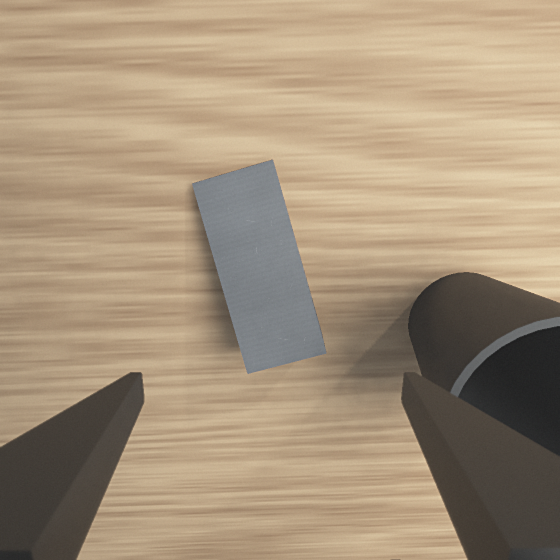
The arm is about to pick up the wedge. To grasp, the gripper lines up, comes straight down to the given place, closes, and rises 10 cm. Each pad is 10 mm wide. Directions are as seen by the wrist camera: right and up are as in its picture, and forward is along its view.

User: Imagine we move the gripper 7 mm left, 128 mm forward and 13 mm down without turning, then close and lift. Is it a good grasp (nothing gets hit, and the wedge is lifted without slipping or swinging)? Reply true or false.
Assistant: false
